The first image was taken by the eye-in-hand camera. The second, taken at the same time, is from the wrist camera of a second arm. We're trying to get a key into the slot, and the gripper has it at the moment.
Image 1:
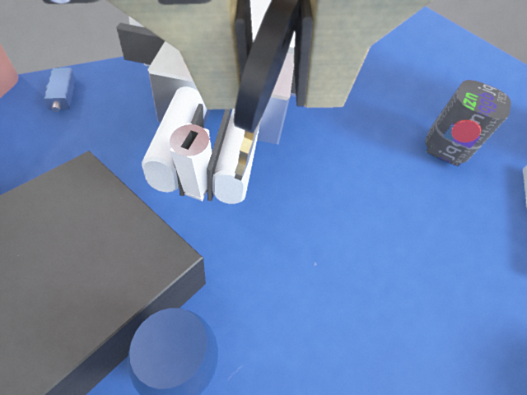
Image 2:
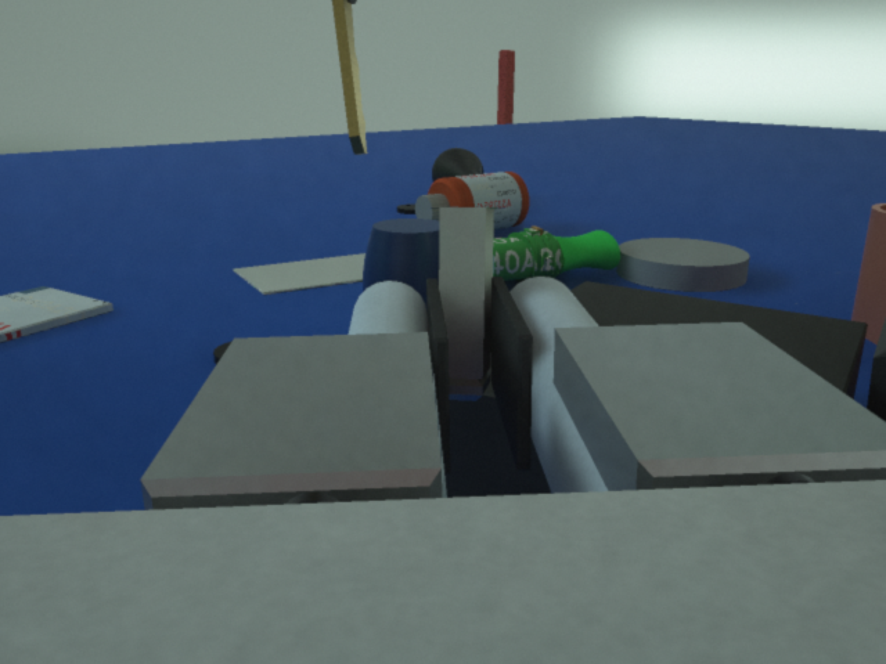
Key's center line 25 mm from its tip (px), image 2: [343, 16]
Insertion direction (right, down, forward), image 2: [-0.01, 0.99, 0.13]
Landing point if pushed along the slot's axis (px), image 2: [360, 208]
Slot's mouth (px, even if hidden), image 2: [467, 208]

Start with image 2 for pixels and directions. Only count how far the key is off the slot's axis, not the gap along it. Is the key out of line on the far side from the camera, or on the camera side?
On the far side from the camera, 16.2 mm.
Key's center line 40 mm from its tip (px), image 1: [270, 57]
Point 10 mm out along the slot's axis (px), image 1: [185, 119]
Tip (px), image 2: [360, 154]
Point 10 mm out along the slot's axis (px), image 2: [468, 148]
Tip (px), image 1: [239, 176]

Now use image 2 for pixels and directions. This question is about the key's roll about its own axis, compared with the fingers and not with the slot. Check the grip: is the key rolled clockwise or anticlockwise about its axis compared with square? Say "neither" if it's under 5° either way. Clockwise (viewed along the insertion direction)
Clockwise
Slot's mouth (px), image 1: [189, 139]
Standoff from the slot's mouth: 10.2 mm

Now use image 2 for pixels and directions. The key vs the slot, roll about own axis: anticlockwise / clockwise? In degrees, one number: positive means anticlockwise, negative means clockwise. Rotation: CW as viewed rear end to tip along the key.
2
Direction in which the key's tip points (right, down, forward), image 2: [0.11, 0.99, 0.13]
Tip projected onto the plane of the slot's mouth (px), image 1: [238, 193]

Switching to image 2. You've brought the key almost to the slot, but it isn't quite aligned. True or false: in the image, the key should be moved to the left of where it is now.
False

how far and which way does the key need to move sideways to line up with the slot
19.3 mm right
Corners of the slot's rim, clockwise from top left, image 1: [190, 130], [198, 133], [188, 150], [180, 147]

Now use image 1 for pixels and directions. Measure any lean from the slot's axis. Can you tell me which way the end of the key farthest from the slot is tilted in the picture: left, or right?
Right

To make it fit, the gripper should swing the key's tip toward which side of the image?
Right
